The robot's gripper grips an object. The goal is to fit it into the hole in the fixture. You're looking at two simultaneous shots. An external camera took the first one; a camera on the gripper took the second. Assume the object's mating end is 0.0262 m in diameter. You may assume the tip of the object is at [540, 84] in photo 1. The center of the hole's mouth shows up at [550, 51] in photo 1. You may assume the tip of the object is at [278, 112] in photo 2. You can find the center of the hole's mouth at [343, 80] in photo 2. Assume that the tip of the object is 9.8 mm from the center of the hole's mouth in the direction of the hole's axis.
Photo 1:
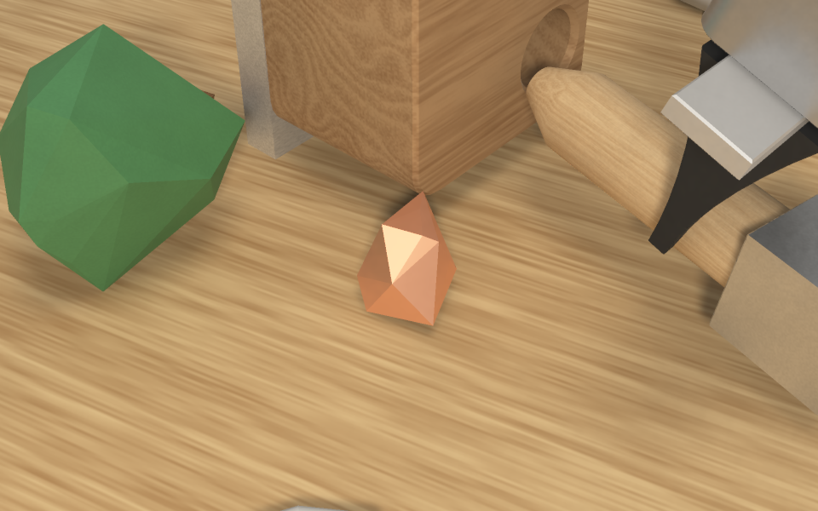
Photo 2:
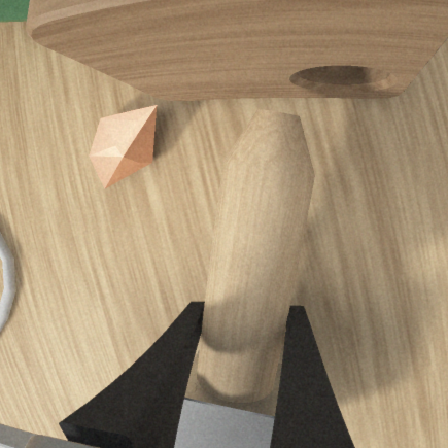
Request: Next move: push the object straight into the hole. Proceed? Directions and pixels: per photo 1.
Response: Not yet. Tilt the object's tail end 11 degrees toward the top of the picture and 4 degrees to the far side, pivoting on its tip. Shift the object 10.1 mm toward the top of the picture and 15.0 mm to the far side. Then push it straight in.
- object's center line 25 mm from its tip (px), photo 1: [599, 129]
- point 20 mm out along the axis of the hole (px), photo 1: [603, 74]
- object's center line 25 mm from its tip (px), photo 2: [264, 199]
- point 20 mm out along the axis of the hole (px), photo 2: [343, 150]
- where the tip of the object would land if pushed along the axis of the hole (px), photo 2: [279, 79]
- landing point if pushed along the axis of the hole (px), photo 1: [515, 72]
